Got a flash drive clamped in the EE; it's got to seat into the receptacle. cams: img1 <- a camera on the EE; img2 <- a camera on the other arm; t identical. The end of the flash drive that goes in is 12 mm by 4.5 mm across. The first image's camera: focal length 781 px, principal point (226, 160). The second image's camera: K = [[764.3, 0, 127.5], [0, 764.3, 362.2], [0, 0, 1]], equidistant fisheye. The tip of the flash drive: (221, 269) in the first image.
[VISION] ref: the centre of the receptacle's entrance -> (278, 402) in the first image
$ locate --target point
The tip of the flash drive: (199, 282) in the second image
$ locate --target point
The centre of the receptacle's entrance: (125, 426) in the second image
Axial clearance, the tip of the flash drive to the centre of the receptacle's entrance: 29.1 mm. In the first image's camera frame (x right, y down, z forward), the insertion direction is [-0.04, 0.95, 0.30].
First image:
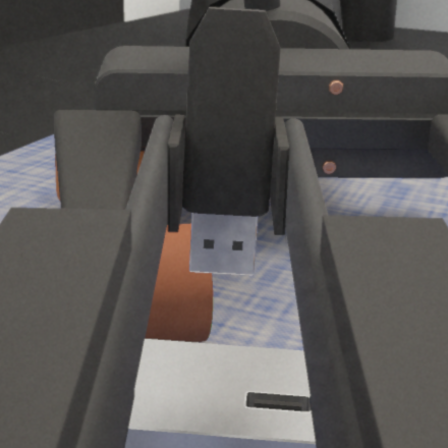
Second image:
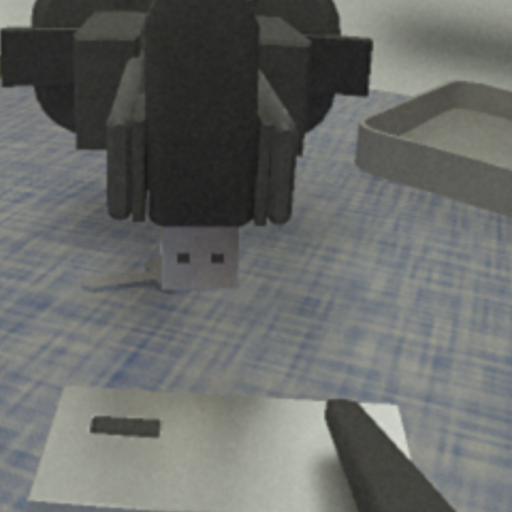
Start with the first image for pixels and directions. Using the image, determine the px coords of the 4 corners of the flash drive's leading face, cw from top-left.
(190, 263), (253, 266), (253, 275), (188, 272)

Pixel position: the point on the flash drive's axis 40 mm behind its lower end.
(234, 55)

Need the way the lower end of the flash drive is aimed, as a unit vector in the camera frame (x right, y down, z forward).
[-0.06, 0.97, 0.24]

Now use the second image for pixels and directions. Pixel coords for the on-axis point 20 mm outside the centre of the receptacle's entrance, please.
(123, 332)

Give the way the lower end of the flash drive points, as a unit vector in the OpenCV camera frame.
[0.04, 0.79, 0.61]

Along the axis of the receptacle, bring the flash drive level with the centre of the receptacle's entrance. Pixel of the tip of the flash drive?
(193, 424)

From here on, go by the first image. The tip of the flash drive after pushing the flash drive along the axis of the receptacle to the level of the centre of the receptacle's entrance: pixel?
(216, 403)

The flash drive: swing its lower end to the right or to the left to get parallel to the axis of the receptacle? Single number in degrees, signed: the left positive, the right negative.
-1

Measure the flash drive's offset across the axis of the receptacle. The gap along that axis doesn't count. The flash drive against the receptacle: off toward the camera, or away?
toward the camera

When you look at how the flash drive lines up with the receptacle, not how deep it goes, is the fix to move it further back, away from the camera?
Yes

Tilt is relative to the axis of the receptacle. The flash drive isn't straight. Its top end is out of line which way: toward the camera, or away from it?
away

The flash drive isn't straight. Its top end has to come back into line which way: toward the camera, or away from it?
toward

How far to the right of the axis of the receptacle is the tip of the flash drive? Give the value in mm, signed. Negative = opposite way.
-12.2

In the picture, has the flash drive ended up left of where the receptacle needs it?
Yes
